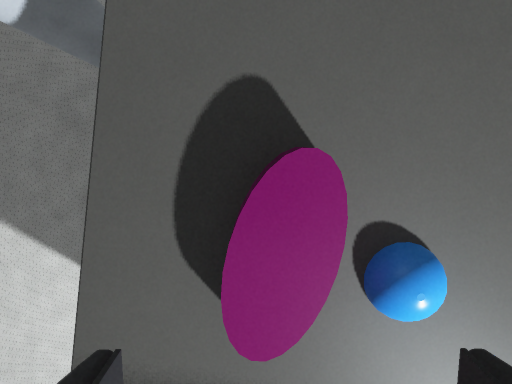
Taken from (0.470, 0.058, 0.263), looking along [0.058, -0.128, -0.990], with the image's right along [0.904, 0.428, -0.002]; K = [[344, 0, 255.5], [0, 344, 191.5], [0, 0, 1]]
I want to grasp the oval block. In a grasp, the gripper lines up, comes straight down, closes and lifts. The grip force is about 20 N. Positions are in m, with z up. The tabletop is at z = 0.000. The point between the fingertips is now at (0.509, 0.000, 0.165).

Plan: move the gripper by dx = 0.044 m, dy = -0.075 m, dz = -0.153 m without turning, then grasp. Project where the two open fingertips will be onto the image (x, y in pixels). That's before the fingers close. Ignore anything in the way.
(213, 343) and (345, 343)

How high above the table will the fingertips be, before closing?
0.013 m

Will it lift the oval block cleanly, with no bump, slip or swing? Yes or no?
No
